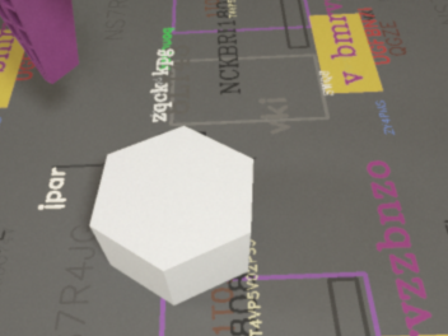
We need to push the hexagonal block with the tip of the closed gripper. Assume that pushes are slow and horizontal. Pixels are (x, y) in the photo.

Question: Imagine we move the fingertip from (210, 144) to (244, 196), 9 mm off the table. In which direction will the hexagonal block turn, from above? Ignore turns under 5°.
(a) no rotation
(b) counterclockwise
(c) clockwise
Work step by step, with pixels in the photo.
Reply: In the photo, it goes mostly down.
The center of mass is at (179, 214). Projected to the push's height, it's at (181, 223).
The push's line passes right of the center of mass.
Pushing down, right of the center of mass, turns it clockwise.
Answer: c
